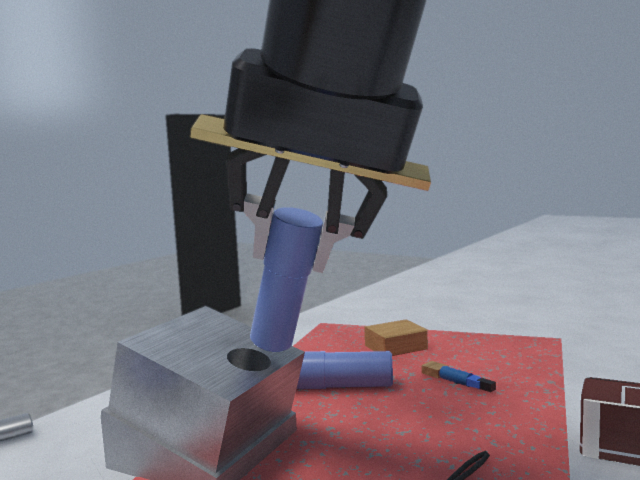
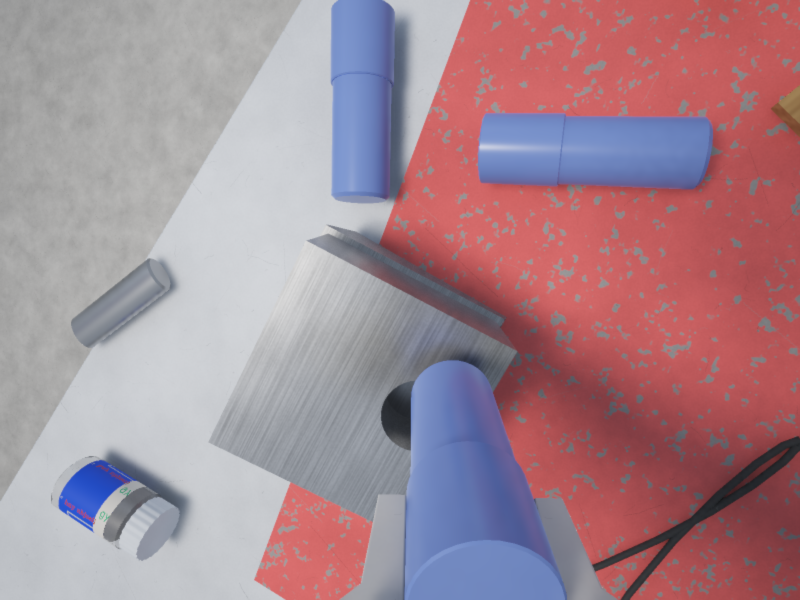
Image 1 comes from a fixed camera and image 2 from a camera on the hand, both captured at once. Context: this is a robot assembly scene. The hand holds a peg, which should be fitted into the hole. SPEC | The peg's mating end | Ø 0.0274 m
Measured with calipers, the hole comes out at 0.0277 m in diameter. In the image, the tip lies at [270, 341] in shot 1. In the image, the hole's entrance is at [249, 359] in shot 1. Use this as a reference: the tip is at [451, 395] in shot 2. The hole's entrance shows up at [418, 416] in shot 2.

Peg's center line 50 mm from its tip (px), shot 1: [286, 271]
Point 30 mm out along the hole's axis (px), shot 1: [258, 315]
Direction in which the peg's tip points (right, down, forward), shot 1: [-0.22, 0.90, 0.37]
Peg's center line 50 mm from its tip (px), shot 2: [465, 486]
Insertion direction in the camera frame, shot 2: [0.02, -0.19, 0.98]
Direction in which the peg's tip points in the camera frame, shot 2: [0.02, -0.28, 0.96]
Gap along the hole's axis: 9.3 mm
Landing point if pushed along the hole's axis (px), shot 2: [449, 386]
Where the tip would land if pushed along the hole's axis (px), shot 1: [268, 354]

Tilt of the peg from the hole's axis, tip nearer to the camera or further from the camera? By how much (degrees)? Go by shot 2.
Nearer, 5.2°

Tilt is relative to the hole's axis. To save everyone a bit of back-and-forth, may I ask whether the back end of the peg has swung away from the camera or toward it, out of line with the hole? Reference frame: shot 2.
Away

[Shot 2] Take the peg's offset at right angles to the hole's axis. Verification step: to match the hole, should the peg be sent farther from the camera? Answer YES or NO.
YES

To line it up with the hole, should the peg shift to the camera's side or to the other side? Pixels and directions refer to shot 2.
the other side
